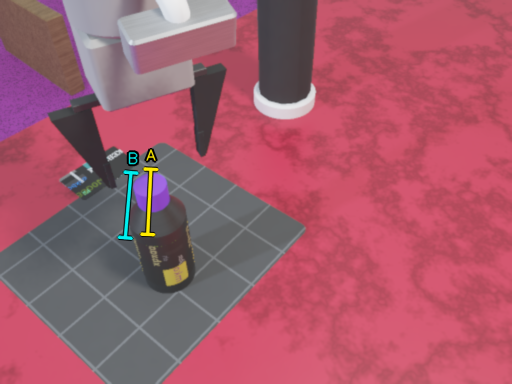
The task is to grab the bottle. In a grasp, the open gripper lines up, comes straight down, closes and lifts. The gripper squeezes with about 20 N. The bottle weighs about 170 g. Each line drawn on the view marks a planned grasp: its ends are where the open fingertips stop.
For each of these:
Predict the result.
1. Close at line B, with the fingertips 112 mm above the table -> The fingers miss it, and close on air.
